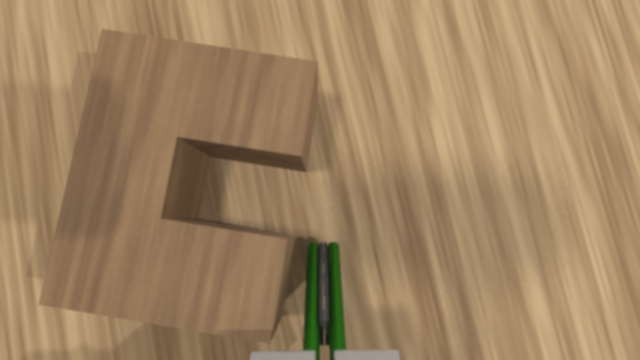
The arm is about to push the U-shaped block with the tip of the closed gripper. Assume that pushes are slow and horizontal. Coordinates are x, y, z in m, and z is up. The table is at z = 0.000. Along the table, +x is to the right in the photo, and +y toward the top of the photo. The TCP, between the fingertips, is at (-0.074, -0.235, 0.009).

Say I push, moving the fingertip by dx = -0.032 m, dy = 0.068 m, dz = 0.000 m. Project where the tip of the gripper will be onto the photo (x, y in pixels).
(228, 49)

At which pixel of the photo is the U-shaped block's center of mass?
(192, 184)

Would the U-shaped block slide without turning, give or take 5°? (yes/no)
no
